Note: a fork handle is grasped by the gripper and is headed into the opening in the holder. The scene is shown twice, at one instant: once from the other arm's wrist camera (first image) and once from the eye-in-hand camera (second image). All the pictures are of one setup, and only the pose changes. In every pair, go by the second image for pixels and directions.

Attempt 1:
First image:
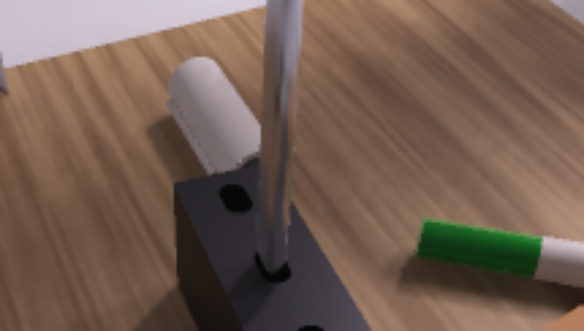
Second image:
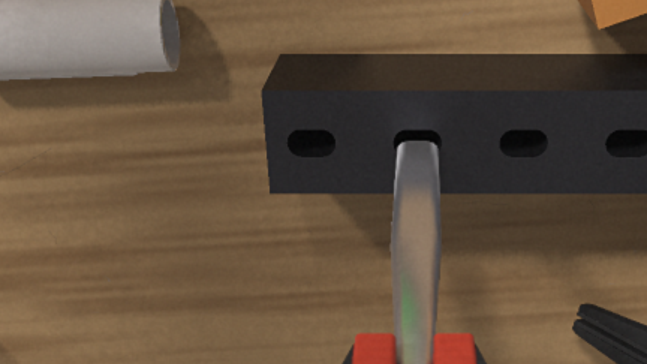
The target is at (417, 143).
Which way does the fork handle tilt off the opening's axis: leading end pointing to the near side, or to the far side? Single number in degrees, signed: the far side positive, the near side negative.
0
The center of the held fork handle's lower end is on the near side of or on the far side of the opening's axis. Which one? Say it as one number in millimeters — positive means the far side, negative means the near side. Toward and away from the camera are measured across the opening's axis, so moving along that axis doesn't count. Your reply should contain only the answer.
0.6
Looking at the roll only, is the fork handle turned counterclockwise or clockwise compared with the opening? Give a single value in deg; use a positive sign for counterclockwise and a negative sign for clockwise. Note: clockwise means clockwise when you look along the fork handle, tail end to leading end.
0
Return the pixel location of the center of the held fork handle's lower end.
(417, 146)
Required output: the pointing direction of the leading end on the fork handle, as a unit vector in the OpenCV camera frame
[0.00, -0.52, 0.85]

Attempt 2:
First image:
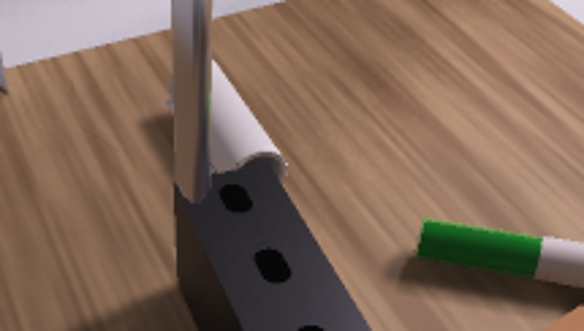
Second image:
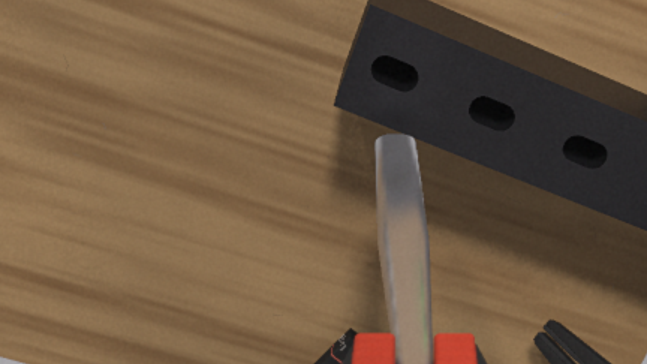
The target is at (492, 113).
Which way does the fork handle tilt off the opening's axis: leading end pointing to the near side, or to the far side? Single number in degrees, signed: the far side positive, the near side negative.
-1
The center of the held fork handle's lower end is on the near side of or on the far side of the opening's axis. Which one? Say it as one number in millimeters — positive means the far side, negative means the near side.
1.8
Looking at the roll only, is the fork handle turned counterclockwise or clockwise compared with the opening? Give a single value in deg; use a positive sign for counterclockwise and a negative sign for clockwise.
22
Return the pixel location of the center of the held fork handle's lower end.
(394, 139)
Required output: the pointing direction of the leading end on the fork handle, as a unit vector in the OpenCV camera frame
[-0.05, -0.54, 0.84]

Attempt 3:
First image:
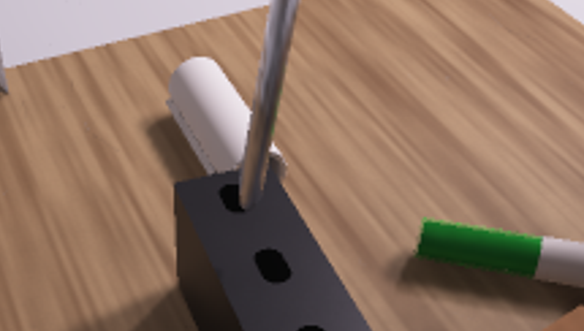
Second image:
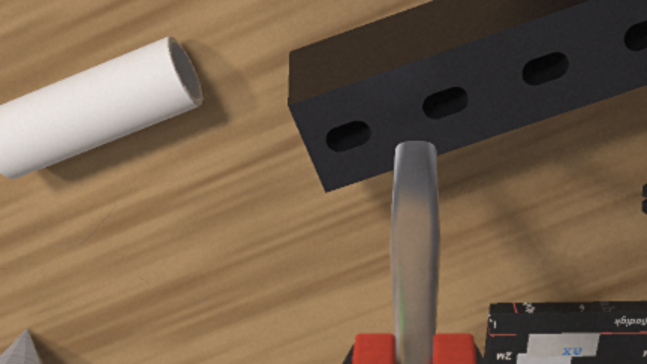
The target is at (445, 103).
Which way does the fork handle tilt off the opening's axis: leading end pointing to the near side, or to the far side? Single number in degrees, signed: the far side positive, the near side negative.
9
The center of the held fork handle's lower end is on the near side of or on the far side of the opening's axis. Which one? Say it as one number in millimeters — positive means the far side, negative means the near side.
3.7
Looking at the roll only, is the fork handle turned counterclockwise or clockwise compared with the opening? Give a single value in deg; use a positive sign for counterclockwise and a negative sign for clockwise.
-18
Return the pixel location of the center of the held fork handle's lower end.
(415, 146)
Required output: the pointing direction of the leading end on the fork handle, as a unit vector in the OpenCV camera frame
[0.00, -0.52, 0.85]

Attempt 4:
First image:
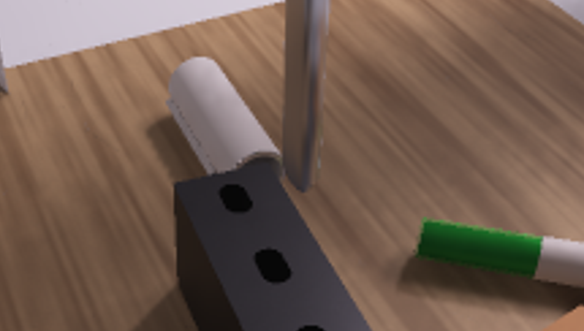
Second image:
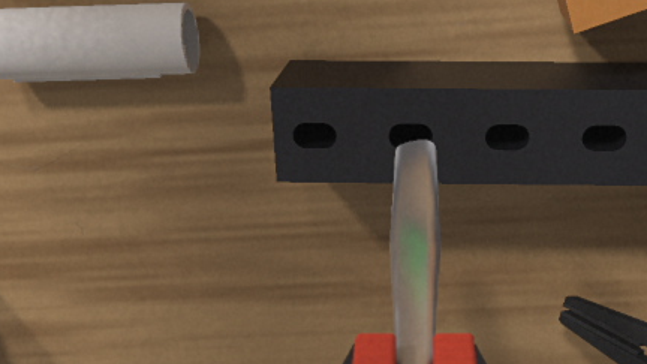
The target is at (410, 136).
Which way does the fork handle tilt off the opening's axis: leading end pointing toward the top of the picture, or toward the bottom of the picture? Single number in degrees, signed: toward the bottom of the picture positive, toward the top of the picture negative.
-3
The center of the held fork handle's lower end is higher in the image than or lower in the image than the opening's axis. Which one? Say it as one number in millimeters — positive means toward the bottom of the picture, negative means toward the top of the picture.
-4.2
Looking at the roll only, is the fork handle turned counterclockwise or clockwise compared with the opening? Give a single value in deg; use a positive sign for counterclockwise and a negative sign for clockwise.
10
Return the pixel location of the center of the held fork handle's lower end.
(415, 146)
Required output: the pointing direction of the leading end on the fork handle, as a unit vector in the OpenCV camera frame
[0.00, -0.52, 0.85]

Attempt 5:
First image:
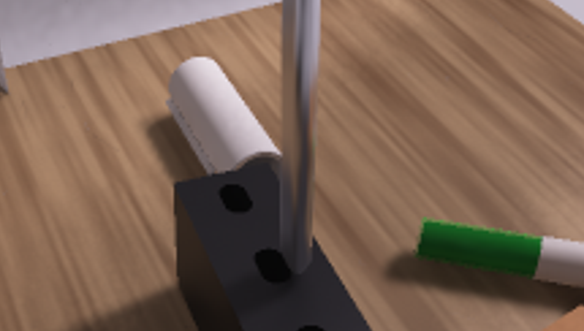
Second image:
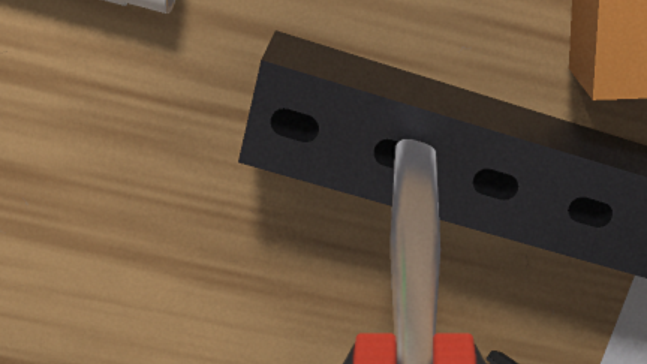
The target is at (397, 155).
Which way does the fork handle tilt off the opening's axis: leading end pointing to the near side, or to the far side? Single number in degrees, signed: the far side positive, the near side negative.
-1
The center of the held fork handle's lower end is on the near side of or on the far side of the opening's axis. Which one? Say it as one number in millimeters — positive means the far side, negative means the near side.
-2.4
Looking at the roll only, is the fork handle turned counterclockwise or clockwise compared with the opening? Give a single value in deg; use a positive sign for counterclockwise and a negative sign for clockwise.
1
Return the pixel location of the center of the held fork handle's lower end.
(415, 146)
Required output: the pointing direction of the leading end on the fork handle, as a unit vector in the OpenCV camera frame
[0.00, -0.52, 0.85]
